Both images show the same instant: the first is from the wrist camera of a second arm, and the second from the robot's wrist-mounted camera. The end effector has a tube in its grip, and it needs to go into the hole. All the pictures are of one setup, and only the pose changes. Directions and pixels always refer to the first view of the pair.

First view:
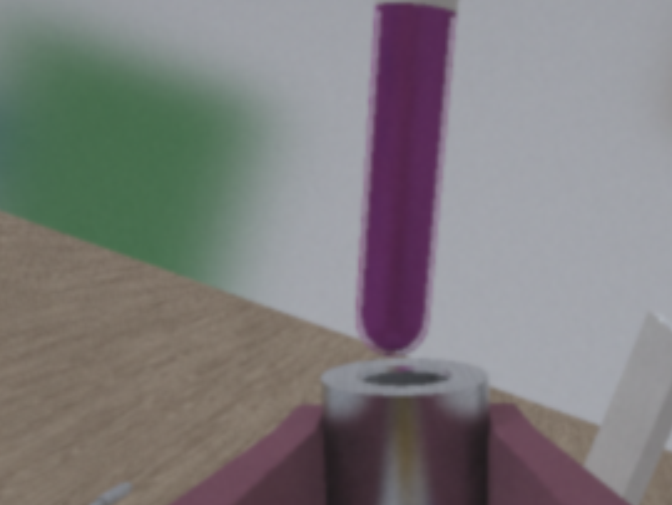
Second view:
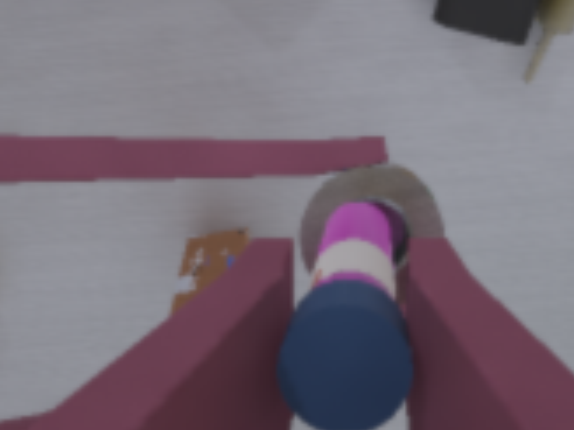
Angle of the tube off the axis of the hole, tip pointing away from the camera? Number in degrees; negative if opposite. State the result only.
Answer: 1
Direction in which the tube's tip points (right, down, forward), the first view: [-0.08, 0.95, 0.30]

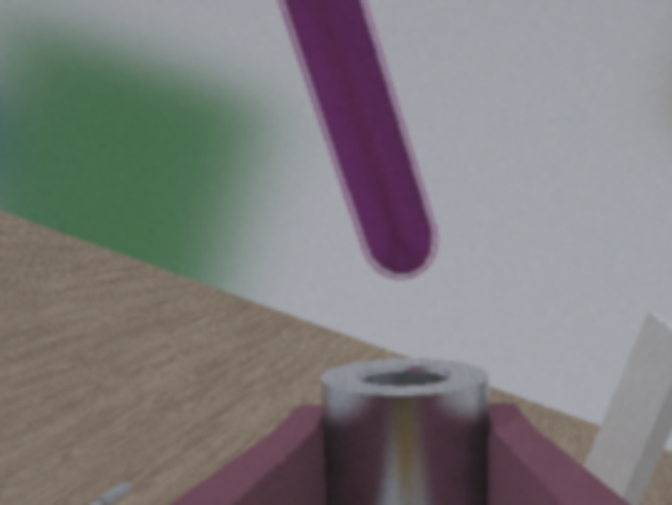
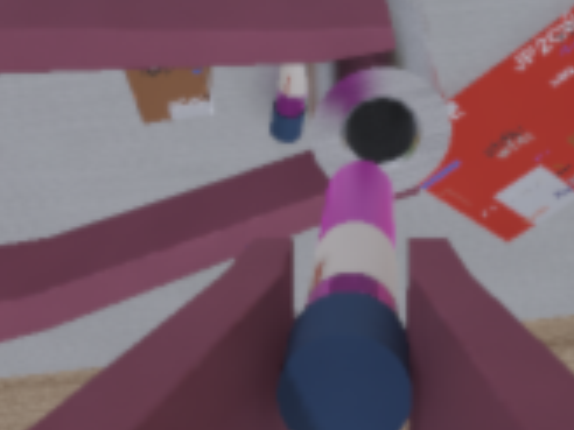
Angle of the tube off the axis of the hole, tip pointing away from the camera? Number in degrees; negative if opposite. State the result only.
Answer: 2
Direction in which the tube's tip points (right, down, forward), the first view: [0.31, 0.90, 0.31]

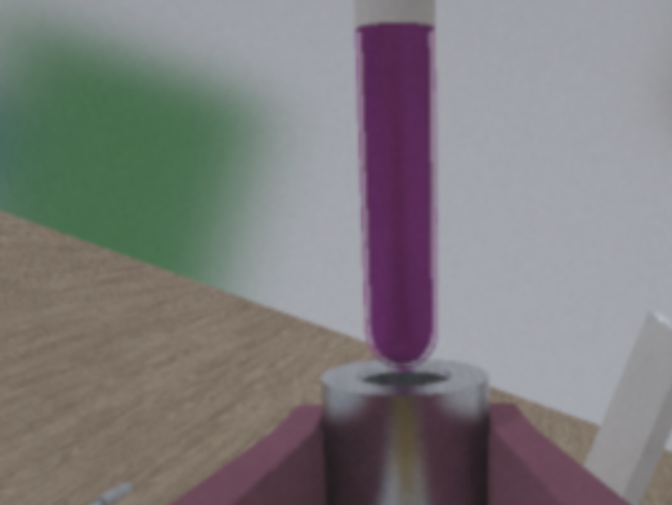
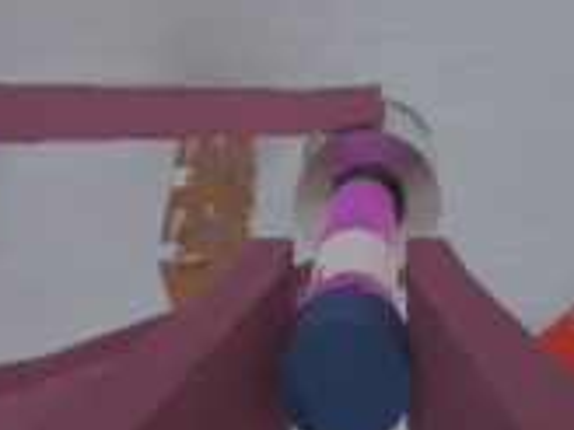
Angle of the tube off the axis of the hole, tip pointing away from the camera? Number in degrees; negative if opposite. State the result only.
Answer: 0
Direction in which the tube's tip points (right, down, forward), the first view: [0.02, 0.96, 0.29]
